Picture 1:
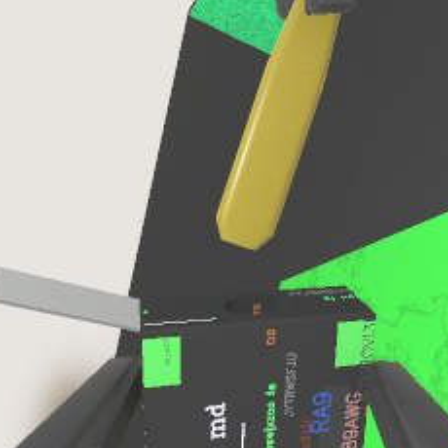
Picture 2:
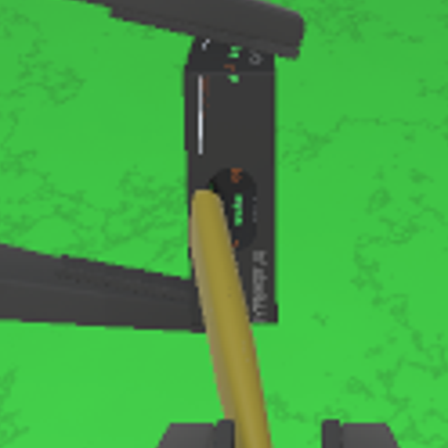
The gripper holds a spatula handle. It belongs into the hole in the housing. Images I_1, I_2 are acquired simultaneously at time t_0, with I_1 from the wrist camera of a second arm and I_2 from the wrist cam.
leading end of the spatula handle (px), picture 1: (238, 244)
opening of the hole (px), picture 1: (261, 304)
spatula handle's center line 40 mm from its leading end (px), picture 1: (300, 60)
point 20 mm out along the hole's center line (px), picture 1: (264, 219)
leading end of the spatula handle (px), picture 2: (201, 206)
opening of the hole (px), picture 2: (232, 210)
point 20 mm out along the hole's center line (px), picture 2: (230, 249)
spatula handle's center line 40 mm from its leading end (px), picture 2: (239, 383)
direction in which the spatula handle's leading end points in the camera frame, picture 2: [-0.19, -0.60, 0.78]
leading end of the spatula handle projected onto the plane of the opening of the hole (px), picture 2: (205, 178)
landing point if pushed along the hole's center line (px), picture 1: (237, 315)
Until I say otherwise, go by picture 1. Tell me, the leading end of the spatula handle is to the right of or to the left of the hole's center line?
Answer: left
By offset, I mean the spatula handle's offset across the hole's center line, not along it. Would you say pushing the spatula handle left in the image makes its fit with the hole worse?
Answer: Yes
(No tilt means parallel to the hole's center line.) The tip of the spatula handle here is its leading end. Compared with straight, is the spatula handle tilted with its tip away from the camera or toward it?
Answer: It's tilted with its tip toward the camera.
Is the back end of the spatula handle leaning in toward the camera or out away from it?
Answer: away
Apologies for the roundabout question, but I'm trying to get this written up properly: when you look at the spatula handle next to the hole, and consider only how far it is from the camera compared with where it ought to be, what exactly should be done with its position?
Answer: Move it farther from the camera
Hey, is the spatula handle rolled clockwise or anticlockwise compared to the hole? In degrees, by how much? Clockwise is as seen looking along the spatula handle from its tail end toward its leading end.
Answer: clockwise, 4 degrees
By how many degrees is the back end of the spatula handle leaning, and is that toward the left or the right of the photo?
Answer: 17°, toward the right.
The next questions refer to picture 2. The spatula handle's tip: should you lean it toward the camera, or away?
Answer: away
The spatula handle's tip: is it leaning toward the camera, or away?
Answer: toward
